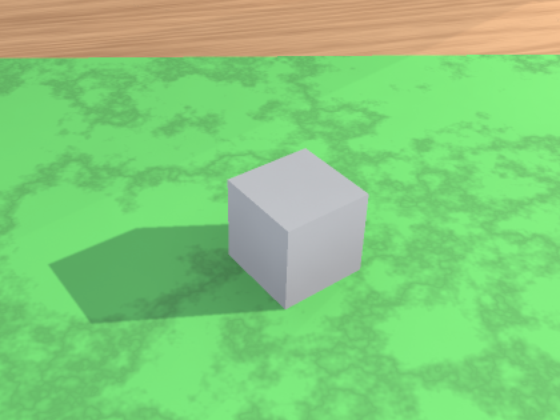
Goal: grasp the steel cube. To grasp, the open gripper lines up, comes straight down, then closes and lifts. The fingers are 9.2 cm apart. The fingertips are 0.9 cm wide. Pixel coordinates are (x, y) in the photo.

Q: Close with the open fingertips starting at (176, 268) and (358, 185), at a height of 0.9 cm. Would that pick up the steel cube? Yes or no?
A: Yes
